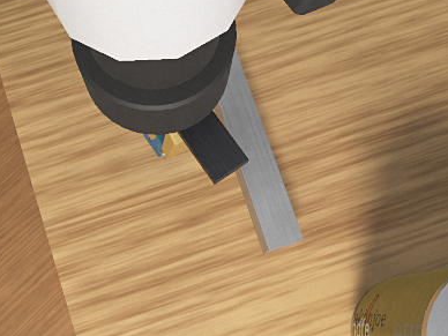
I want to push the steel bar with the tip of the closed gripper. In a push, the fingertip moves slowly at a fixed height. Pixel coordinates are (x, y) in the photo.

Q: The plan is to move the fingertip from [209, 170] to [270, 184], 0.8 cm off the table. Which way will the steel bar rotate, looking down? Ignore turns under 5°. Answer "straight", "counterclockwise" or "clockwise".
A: counterclockwise
